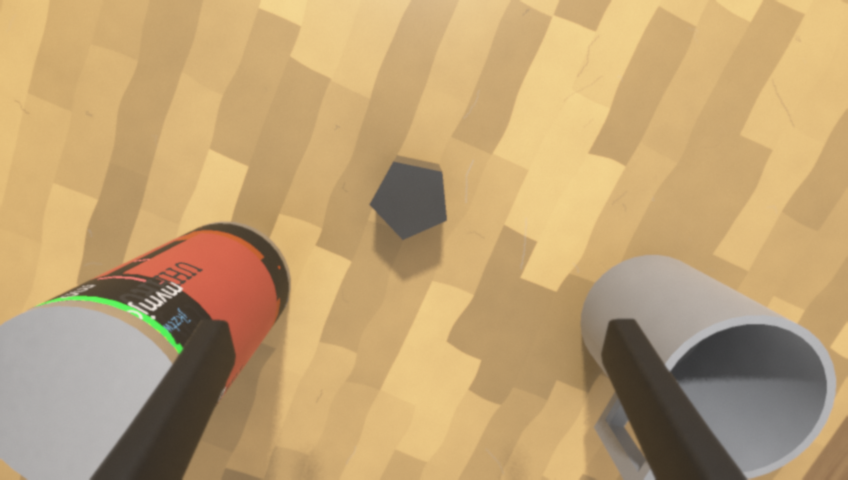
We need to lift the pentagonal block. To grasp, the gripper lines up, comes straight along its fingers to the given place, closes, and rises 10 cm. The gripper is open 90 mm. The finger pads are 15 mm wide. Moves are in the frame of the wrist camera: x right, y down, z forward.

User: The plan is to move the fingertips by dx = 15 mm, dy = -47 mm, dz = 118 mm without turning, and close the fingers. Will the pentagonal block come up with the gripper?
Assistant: Yes.

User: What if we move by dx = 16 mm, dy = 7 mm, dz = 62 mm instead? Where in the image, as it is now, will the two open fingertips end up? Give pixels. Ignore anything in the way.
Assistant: [341, 323] and [585, 322]

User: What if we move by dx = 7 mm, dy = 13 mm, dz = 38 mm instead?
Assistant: [299, 355] and [581, 355]

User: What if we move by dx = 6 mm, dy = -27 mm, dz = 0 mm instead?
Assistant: [258, 227] and [630, 226]

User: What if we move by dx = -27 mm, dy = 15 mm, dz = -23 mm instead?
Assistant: [50, 443] and [511, 440]
